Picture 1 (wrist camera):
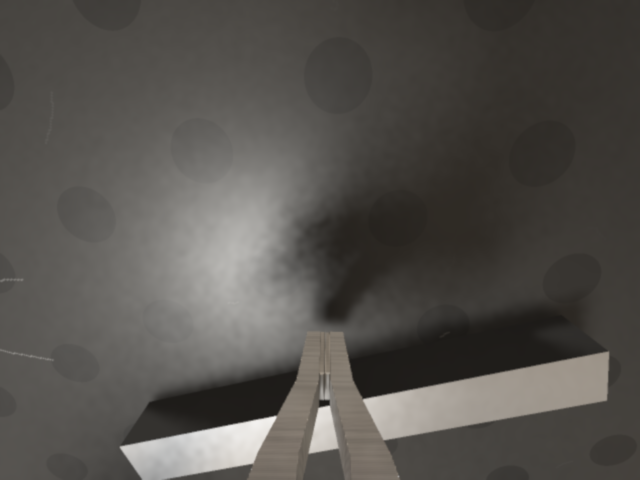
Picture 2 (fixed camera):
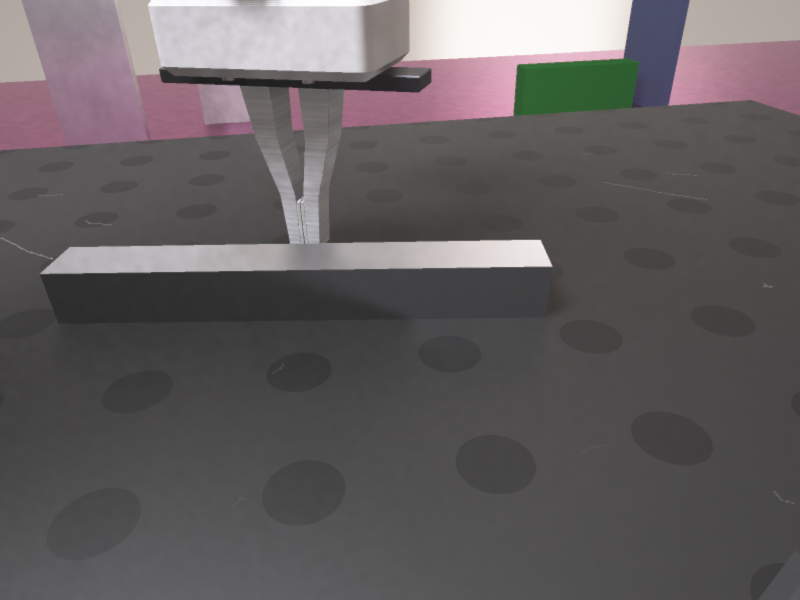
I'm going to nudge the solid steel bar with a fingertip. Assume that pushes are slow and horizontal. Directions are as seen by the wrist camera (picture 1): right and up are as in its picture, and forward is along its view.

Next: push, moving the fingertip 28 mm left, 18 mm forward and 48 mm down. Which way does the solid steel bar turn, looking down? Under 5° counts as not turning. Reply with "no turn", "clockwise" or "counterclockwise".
counterclockwise

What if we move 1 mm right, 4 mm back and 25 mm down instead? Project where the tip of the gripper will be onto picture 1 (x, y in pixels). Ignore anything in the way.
[328, 408]

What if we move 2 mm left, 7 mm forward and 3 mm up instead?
[319, 330]

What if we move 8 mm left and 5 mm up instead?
[307, 331]
